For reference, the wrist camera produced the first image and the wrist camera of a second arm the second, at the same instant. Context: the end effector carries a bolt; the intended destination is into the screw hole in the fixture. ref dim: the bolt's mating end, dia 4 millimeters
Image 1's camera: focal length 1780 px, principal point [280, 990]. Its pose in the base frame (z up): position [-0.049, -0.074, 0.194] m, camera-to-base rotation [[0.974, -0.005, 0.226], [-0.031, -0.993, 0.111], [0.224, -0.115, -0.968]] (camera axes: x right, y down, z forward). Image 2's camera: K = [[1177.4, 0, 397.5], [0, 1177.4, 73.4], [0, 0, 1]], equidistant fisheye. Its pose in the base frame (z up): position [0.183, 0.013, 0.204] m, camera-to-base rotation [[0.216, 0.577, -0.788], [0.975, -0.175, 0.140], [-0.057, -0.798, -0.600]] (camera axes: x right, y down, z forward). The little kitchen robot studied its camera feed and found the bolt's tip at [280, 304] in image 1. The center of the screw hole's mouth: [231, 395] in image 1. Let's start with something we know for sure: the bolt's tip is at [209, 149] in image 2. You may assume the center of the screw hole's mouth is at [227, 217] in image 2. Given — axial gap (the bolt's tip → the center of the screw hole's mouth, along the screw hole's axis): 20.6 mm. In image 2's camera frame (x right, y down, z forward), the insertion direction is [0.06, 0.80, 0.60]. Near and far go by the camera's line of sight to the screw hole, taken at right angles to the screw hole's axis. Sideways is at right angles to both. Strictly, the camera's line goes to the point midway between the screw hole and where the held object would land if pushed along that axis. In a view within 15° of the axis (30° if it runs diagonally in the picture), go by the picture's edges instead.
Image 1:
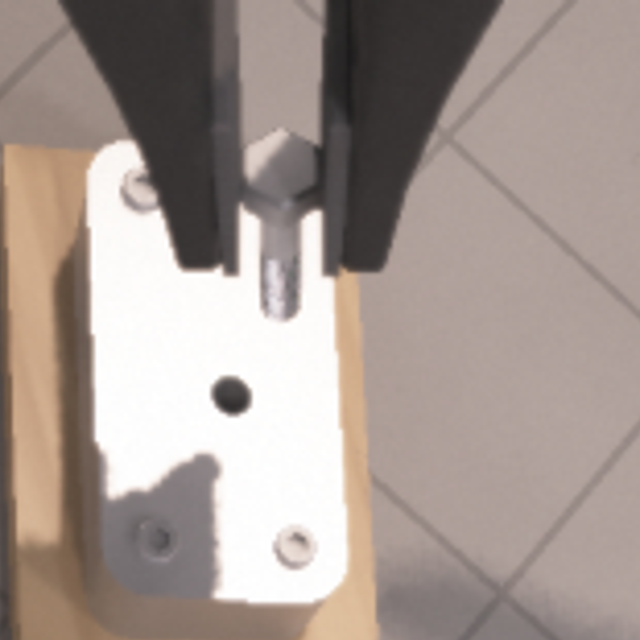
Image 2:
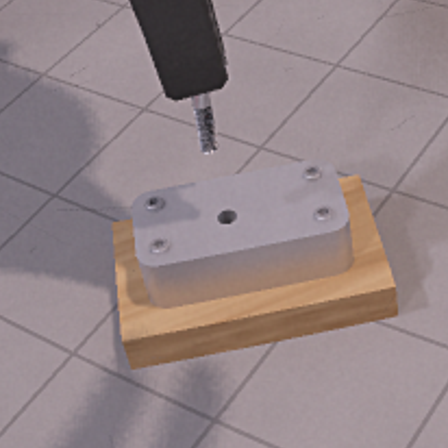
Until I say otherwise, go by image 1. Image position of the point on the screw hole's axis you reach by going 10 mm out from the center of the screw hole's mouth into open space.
[251, 350]
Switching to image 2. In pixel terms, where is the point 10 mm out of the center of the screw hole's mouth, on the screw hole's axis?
[220, 184]
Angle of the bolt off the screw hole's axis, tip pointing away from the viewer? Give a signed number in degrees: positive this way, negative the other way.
-12.9
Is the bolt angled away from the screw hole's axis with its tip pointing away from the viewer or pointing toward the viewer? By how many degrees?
Toward, 12.9 degrees
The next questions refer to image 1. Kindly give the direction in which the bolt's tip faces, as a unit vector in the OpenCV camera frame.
[0.00, 0.13, 0.99]
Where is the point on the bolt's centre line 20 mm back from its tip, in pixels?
[280, 174]
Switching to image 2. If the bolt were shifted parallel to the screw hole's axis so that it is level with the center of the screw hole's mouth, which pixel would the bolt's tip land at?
[224, 218]
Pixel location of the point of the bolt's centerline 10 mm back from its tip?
[202, 107]
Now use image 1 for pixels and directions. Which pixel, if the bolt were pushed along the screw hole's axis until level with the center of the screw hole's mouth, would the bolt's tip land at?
[235, 402]
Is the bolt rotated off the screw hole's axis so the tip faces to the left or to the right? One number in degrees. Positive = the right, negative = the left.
12.3
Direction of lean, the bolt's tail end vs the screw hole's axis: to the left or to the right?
Left
